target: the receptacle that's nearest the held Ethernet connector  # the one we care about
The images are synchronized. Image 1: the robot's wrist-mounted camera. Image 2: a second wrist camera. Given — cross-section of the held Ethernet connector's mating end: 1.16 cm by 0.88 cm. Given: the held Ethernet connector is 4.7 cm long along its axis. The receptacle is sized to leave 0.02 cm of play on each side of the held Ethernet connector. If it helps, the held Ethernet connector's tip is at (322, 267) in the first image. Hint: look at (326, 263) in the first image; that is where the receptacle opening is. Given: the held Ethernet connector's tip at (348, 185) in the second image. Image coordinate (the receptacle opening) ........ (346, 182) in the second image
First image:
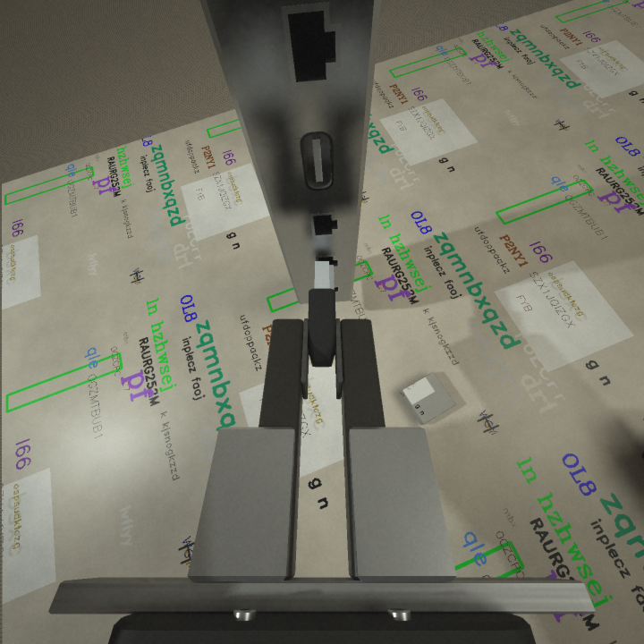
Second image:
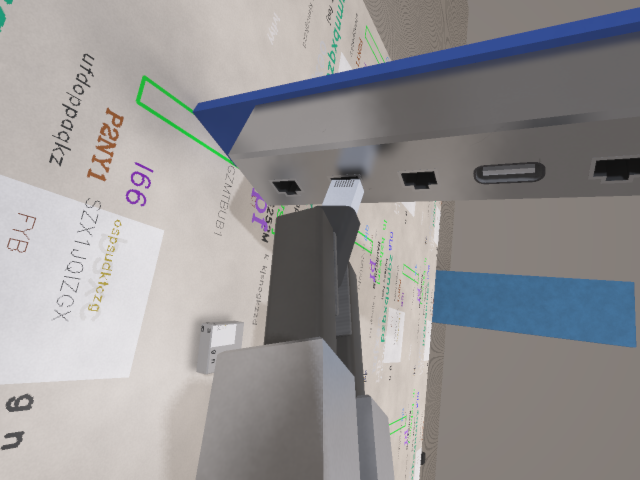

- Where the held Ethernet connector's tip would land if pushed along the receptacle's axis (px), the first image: (321, 261)
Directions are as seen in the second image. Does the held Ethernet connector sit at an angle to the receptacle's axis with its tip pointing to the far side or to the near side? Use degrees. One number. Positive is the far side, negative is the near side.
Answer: 2
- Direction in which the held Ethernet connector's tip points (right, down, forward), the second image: [0.30, -0.81, 0.51]
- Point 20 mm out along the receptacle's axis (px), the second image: (333, 223)
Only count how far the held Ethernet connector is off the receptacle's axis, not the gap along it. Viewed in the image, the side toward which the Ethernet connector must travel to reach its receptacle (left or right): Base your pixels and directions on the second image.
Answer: Left
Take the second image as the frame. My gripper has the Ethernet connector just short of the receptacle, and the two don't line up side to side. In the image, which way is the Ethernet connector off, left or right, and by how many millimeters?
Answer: Right, 0.9 mm
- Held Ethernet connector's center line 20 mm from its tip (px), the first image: (322, 306)
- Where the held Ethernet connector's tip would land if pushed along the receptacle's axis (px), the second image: (350, 179)
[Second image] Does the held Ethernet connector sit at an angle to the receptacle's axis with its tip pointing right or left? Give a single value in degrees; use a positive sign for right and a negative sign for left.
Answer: 1
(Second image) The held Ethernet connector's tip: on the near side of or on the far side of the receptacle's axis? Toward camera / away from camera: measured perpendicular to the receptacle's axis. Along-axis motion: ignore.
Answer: Near side
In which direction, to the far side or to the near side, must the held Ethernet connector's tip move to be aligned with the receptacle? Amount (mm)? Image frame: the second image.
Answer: 3.0 mm to the far side
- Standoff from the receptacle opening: 3.2 mm
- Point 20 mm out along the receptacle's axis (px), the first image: (328, 301)
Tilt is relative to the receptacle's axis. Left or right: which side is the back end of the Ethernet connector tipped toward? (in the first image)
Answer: Left
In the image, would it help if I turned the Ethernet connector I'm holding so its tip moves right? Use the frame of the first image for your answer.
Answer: No
